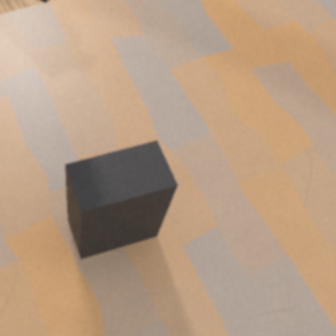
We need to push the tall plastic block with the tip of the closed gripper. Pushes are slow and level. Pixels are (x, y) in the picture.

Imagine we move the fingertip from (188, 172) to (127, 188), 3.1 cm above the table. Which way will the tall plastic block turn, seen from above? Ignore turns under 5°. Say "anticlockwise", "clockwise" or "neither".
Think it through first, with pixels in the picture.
In the picture, it goes mostly left.
The center of mass is at (116, 204).
The push's line passes above the center of mass.
Pushing left, above the center of mass, turns it counterclockwise.
Answer: anticlockwise
